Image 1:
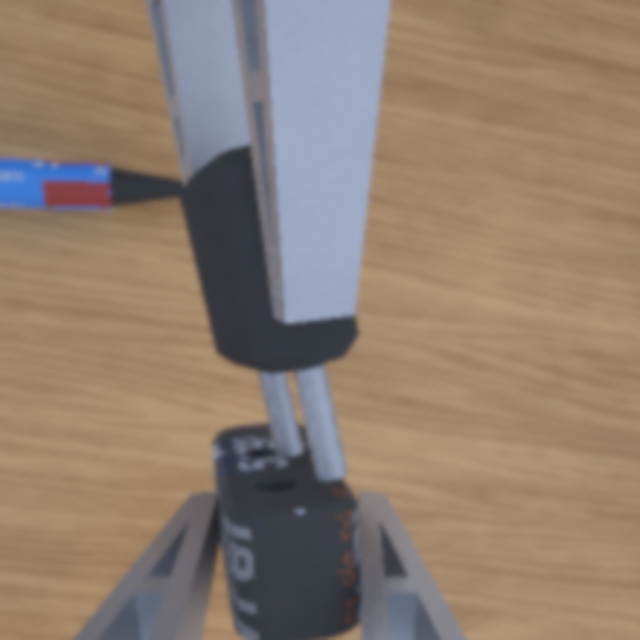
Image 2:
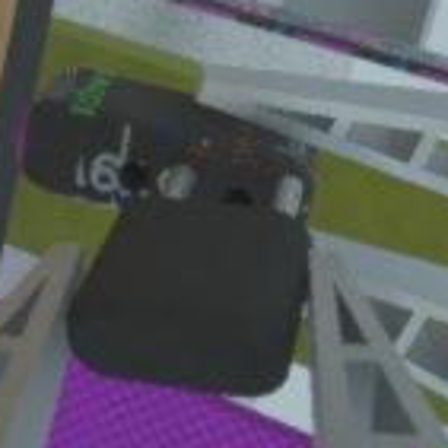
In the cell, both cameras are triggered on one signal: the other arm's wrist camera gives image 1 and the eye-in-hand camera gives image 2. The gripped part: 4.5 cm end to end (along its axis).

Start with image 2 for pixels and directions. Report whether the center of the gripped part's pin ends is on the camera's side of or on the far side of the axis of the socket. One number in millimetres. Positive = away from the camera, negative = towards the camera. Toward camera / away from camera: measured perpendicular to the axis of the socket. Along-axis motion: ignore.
-6.2

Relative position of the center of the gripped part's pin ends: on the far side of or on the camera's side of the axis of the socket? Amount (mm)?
6.2 mm to the camera's side

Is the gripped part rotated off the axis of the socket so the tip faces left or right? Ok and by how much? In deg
2° right

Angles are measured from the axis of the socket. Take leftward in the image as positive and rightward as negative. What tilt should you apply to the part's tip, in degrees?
2°

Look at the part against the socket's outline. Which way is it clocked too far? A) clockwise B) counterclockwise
B

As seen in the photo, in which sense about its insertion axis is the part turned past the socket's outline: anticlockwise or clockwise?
anticlockwise

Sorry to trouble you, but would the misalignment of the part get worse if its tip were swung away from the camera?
No

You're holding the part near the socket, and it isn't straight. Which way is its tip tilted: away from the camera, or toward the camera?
toward

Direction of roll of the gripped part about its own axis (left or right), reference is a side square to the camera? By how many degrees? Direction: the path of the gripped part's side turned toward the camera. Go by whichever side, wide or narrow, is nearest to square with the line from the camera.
17° left

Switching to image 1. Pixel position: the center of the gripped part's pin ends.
(310, 466)

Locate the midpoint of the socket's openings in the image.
(267, 467)

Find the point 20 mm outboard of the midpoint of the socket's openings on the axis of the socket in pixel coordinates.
(259, 340)

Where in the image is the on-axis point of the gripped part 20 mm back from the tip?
(280, 333)

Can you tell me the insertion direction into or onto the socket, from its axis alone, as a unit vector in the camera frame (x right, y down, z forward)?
[0.05, 0.98, 0.21]

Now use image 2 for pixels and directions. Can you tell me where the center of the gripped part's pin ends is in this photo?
(237, 179)

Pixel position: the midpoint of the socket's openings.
(184, 189)

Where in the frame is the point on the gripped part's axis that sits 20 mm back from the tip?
(211, 248)

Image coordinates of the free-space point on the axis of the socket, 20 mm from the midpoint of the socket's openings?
(164, 244)

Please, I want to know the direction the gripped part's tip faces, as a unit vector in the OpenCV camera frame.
[0.19, -0.51, 0.84]

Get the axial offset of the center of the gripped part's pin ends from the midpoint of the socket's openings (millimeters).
2.1

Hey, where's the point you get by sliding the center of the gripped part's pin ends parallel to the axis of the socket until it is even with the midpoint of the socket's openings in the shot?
(238, 174)

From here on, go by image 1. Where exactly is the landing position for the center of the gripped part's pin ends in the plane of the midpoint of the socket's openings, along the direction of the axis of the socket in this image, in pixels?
(311, 479)
